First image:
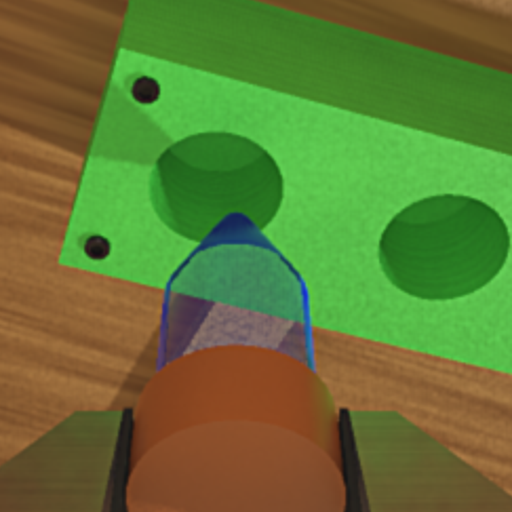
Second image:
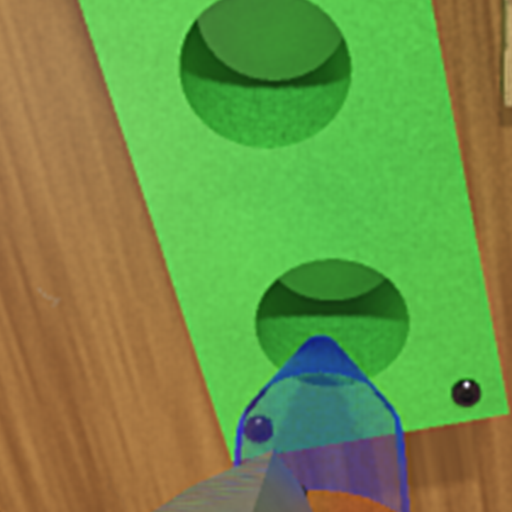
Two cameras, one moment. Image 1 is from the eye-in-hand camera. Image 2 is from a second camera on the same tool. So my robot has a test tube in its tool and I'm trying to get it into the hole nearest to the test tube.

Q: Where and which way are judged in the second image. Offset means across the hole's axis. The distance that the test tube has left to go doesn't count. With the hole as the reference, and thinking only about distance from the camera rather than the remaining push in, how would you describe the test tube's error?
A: Closer to the camera than the target

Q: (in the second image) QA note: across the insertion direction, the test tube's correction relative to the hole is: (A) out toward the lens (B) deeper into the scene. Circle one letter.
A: B

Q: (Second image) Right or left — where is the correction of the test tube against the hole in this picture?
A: Right

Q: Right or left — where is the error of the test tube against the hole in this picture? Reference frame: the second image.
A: Left

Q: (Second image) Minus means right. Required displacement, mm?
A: -1.6 mm
